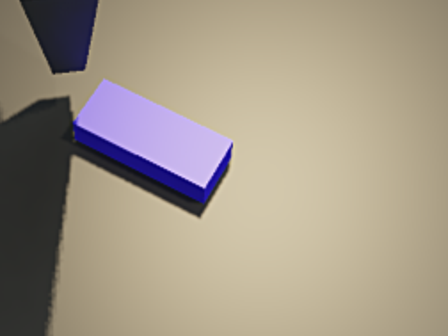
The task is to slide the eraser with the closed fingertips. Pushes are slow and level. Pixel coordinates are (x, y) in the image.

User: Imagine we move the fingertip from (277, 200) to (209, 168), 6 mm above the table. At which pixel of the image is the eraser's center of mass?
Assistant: (152, 140)

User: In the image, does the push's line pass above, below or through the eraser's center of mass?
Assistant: Through it

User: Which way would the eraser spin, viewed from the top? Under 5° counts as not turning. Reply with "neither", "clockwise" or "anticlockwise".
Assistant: neither
